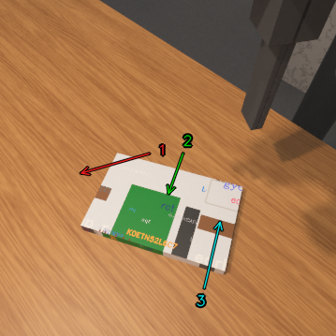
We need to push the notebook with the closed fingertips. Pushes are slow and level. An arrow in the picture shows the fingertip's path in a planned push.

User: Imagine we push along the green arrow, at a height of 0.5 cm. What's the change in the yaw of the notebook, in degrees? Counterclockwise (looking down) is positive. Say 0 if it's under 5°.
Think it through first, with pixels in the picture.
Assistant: The push goes from (183, 153) to (168, 193).
In the picture, it goes mostly down.
The center of mass is at (164, 207).
The push's line passes through the center of mass.
Pushing down, through the center of mass, slides it with almost no turn.
Answer: 0
